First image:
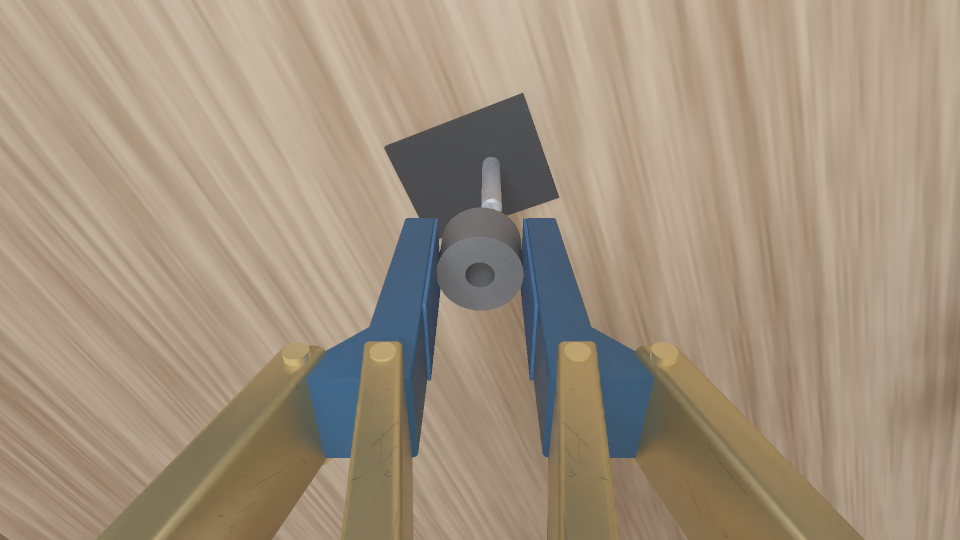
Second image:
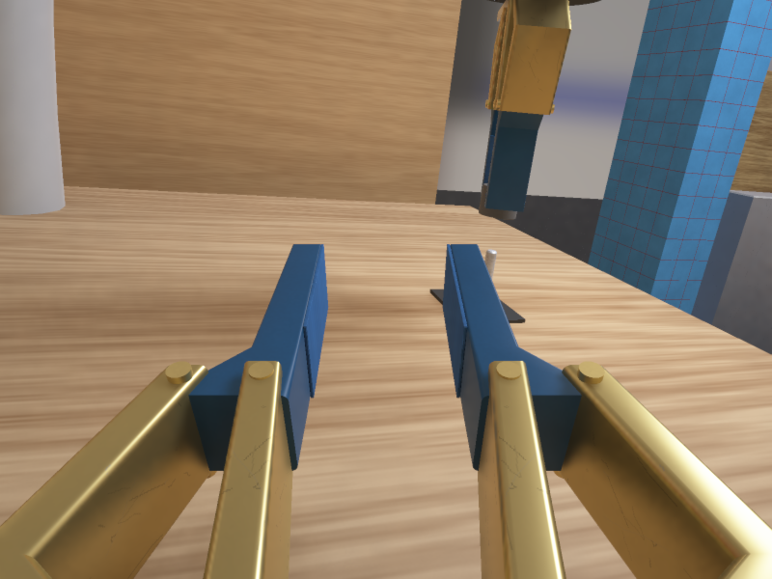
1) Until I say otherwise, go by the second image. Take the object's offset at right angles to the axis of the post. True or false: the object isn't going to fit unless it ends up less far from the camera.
True

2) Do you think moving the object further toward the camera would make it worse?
No
